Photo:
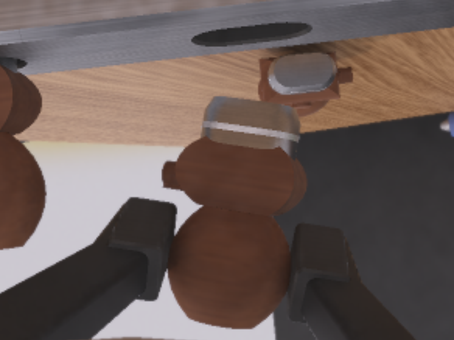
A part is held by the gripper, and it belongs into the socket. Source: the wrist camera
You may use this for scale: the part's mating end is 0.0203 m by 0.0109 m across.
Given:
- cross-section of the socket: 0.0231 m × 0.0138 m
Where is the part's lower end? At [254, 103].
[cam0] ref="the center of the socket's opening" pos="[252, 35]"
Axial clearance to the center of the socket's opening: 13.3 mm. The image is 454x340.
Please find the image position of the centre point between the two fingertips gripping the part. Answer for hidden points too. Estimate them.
[233, 237]

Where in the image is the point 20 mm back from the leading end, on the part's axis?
[239, 199]

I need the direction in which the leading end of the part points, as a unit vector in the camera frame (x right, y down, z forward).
[0.16, -0.99, -0.03]

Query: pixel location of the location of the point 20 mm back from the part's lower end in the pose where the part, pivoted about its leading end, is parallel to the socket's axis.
[265, 200]

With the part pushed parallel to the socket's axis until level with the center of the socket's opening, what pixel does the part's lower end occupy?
[247, 38]

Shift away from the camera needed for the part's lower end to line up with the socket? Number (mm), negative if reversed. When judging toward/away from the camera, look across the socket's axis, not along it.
-3

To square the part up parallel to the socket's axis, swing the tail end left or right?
right

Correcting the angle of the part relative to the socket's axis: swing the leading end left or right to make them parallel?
left

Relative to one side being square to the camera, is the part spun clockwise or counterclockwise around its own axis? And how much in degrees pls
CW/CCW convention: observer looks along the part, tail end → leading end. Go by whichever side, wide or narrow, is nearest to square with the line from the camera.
15° counterclockwise

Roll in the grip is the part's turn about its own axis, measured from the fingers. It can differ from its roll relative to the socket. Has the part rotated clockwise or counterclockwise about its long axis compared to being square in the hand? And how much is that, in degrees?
15° counterclockwise

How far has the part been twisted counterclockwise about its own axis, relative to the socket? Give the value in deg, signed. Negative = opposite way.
10

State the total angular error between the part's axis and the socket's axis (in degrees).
15
